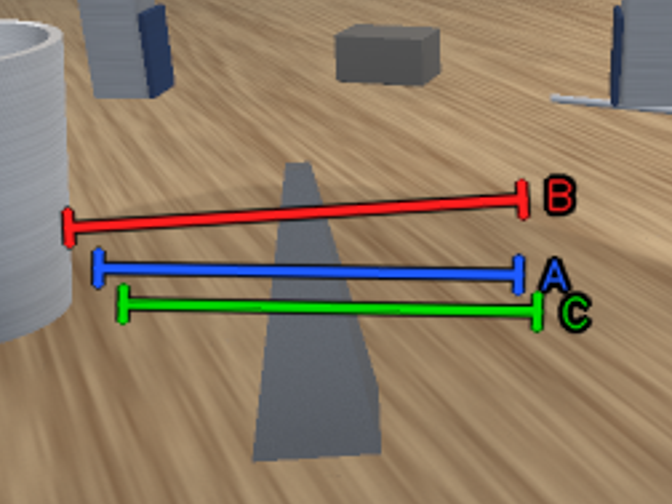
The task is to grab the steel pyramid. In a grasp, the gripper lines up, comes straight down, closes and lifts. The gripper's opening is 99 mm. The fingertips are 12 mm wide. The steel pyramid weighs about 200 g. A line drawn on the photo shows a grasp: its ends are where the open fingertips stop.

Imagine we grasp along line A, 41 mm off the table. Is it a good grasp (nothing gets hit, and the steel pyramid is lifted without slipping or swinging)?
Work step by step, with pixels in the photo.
Open fingertips: (98, 268) and (518, 274)
Way in: clear.
The fingers overlap it by 26 mm from their tips.
Width at the pads: 16 mm
Once gripped, the pads press on it about 10° from head-on.
Weight: about 200 g
Center of mass: (313, 352), 1 mm horizontally from the middle of where it's gripped
The pads can hold that.
Answer: Yes.
